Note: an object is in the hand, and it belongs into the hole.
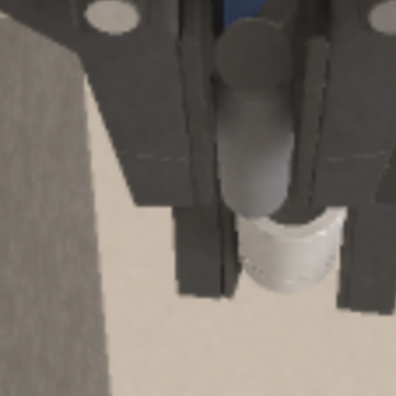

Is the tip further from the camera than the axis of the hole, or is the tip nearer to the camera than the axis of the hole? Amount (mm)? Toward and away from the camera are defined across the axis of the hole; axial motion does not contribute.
Nearer, 0.8 mm
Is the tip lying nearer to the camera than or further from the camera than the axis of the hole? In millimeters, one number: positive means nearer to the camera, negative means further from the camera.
+0.8
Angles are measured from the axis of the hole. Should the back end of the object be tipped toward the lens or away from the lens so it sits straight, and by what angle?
Away from the lens, 3°
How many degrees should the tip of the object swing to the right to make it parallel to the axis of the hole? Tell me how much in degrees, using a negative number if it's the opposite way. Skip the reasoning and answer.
0
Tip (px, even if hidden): (254, 188)
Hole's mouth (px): (292, 187)
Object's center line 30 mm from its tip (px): (253, 91)
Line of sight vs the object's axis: 23°
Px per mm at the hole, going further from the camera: 6.0
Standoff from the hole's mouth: 0.8 mm
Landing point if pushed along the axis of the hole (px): (254, 190)
